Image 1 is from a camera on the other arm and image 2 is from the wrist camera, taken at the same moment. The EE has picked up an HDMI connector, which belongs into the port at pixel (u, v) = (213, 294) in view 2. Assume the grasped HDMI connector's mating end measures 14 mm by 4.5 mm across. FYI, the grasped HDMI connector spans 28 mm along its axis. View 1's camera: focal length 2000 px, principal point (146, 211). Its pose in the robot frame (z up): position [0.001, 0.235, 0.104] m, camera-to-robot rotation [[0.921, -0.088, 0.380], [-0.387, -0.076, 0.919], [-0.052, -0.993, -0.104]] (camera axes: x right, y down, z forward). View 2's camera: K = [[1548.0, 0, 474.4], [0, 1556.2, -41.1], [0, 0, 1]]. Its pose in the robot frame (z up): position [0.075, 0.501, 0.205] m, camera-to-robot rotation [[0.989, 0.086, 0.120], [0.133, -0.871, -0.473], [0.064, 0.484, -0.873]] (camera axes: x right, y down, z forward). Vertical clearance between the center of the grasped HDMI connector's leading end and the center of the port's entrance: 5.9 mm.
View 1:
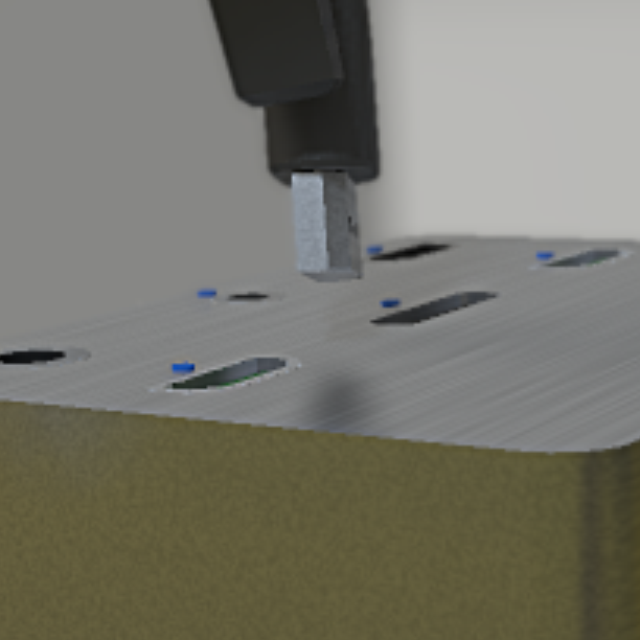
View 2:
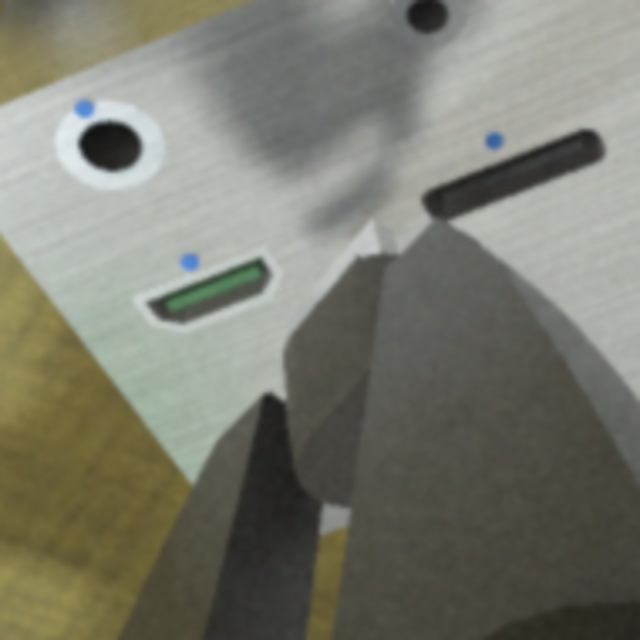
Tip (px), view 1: (332, 276)
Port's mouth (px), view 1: (234, 374)
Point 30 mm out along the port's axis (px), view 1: (217, 13)
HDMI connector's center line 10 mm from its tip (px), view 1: (325, 166)
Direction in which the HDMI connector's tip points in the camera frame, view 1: [0.06, 0.99, -0.11]
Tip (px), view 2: (347, 276)
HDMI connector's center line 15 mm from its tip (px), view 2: (361, 354)
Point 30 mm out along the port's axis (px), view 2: (186, 511)
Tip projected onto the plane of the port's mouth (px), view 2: (347, 240)
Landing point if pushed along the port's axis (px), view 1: (335, 341)

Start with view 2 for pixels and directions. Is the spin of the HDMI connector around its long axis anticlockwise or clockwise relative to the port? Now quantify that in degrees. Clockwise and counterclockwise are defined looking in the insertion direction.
25° anticlockwise

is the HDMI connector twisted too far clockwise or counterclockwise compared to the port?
counterclockwise

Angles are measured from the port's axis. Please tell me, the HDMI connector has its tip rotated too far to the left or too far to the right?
Too far to the left.

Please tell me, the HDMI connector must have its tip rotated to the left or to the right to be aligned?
To the right.

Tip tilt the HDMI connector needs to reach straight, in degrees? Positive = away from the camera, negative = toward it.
-11°

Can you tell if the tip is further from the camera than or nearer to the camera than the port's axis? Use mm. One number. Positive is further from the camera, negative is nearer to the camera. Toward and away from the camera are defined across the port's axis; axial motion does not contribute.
-8

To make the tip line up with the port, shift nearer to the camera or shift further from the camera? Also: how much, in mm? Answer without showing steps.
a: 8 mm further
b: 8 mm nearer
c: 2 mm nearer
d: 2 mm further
a
